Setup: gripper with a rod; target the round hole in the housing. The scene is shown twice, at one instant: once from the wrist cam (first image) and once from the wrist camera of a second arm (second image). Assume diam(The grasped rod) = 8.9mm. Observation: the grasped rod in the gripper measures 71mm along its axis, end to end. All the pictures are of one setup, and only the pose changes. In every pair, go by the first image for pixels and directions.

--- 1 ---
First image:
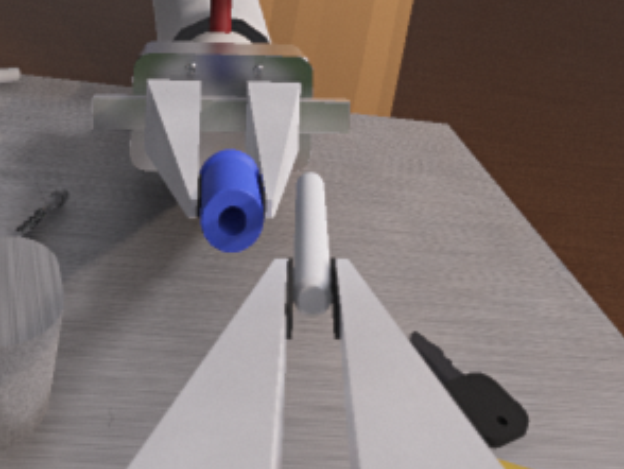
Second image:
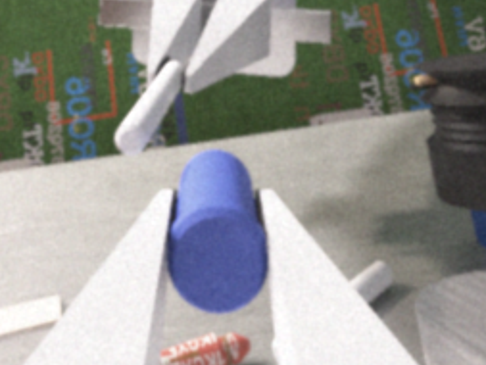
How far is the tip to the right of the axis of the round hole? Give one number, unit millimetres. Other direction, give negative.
26.6

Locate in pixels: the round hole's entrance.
[232, 220]

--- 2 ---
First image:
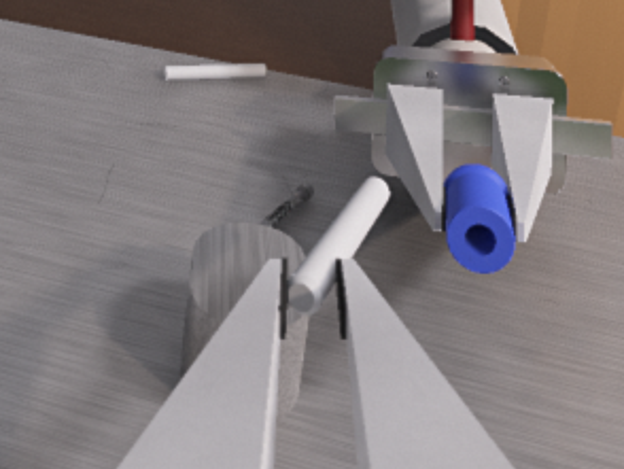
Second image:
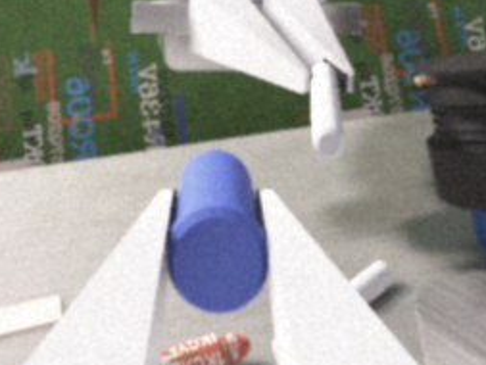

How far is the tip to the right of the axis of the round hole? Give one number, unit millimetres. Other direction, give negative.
-32.2

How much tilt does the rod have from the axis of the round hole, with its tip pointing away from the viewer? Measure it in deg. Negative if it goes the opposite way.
-1

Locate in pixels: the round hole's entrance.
[480, 239]
